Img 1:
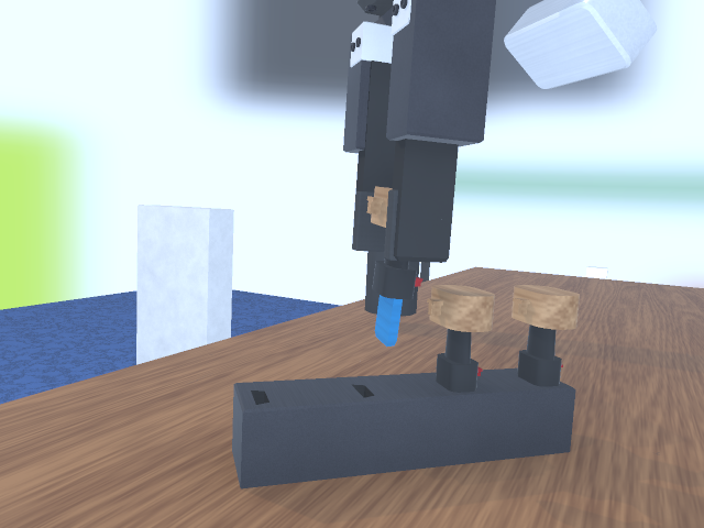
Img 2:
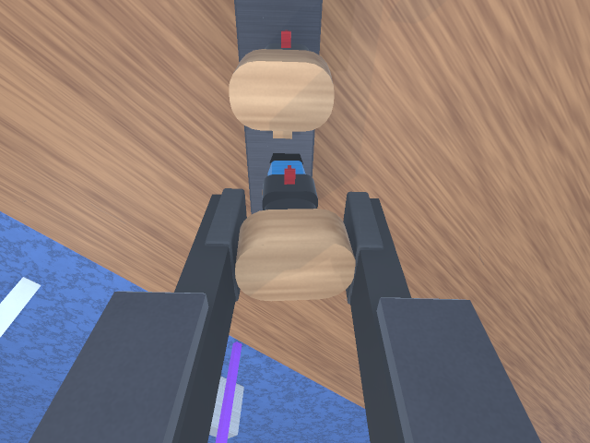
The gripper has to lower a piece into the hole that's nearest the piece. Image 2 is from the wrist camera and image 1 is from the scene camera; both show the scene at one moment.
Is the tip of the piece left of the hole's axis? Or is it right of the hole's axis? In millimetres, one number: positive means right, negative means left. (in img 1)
9.0

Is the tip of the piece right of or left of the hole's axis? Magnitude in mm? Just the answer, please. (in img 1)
right, 9.0 mm

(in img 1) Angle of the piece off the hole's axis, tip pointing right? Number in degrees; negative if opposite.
-4.4

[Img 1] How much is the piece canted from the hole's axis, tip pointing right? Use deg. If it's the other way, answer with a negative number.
-4.4

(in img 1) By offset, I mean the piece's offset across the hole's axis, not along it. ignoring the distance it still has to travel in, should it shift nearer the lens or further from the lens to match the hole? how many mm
nearer the lens, 2.6 mm

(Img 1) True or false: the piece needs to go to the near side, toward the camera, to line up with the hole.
True

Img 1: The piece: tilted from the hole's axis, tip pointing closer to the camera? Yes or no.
no
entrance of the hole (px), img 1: (363, 390)
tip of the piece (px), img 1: (385, 341)
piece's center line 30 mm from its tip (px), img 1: (394, 279)
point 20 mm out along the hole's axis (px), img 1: (365, 348)
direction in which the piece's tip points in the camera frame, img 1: [-0.12, 0.98, 0.16]
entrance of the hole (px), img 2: (286, 158)
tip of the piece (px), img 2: (286, 164)
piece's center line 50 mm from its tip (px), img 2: (292, 230)
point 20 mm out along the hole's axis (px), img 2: (284, 178)
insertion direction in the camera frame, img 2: [0.01, -0.62, 0.79]
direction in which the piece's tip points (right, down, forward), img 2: [-0.07, -0.58, 0.81]
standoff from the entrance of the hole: 23.3 mm
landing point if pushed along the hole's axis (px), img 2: (288, 142)
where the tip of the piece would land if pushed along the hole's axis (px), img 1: (382, 390)

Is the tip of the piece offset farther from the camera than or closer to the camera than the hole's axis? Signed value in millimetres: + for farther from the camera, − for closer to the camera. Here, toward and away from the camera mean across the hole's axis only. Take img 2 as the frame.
-9.4

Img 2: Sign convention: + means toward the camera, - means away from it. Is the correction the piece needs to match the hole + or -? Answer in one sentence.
The correction is -.

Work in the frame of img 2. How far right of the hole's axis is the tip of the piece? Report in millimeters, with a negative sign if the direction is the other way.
0.2

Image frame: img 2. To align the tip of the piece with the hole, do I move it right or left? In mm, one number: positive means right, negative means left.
-0.2
